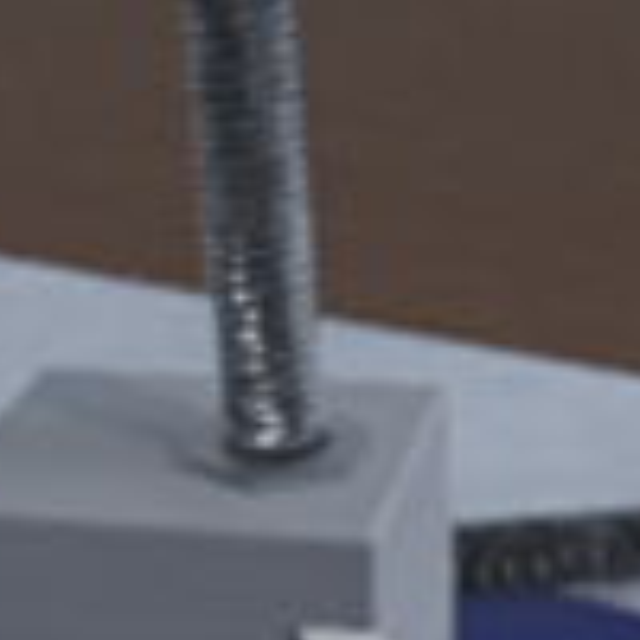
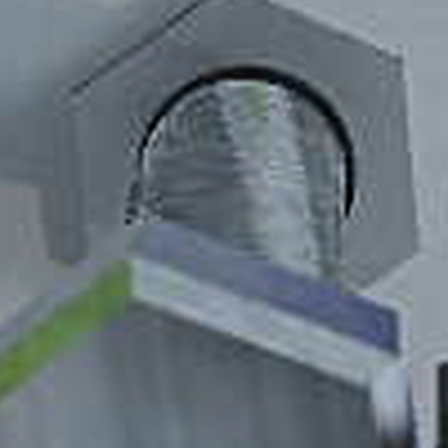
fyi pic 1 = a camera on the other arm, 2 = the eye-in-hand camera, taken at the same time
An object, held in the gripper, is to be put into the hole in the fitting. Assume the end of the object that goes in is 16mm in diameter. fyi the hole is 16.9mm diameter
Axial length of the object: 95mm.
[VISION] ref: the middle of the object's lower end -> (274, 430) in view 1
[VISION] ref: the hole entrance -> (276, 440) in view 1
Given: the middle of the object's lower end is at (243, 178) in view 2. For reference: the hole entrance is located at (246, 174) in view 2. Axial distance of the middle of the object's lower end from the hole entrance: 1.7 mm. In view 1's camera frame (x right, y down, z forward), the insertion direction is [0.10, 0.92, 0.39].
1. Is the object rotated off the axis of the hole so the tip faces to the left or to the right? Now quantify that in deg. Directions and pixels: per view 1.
2° right
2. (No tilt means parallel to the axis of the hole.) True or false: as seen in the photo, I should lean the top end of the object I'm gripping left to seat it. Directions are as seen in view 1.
False
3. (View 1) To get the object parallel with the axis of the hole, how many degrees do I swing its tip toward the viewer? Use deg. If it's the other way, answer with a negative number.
-1
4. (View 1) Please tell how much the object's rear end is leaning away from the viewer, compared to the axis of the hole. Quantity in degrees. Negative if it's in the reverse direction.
1
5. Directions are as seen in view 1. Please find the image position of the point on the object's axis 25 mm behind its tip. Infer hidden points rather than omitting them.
(260, 273)
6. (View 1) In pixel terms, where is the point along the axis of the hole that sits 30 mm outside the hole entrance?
(266, 252)
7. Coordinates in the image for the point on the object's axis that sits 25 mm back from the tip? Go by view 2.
(230, 246)
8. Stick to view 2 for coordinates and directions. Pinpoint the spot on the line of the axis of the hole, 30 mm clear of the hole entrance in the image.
(246, 259)
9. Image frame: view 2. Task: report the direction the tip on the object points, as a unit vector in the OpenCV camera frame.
[0.03, -0.15, 0.99]
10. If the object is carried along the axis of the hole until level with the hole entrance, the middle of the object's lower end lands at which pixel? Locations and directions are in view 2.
(243, 173)
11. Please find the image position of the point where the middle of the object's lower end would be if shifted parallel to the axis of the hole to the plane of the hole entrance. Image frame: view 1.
(274, 440)
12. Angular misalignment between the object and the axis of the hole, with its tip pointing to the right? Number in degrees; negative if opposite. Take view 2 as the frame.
2
